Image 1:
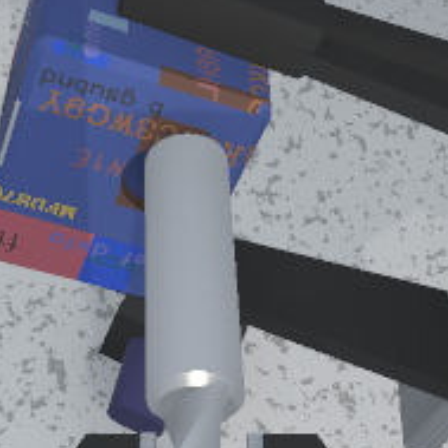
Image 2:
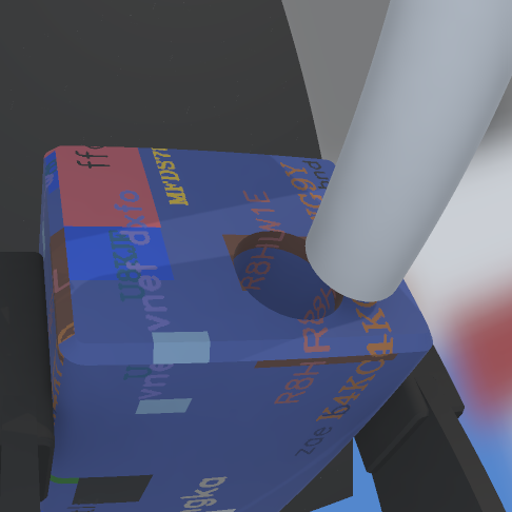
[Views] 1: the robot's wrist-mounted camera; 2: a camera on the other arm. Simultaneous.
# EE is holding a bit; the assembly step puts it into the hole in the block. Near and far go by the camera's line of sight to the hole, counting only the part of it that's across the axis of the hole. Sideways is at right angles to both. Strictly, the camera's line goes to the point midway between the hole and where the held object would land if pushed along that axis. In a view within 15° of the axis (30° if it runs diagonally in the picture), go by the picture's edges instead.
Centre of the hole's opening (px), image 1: [165, 182]
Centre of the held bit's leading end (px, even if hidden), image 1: [186, 158]
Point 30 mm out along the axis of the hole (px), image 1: [160, 337]
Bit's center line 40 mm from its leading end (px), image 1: [195, 399]
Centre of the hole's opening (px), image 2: [290, 272]
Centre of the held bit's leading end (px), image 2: [350, 265]
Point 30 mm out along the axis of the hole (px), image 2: [394, 7]
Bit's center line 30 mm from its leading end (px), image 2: [460, 12]
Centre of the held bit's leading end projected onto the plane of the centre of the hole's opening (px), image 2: [343, 278]
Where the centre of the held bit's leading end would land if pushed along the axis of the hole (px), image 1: [186, 149]
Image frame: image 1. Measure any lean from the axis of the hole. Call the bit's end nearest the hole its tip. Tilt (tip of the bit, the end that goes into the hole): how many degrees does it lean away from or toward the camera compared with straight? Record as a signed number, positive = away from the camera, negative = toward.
-5.0°
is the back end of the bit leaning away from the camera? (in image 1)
yes
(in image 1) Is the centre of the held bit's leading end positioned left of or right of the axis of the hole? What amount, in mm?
Right, 3 mm
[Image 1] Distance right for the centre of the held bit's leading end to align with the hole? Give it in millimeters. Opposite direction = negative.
-3
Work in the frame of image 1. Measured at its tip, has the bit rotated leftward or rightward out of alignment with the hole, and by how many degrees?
Leftward, 2.3°
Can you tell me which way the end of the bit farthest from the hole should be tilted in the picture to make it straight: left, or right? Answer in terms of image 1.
Left
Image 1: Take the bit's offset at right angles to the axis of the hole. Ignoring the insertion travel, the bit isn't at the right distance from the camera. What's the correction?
Move it farther from the camera.
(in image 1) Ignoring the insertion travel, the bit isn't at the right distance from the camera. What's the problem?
It's too close to the camera.
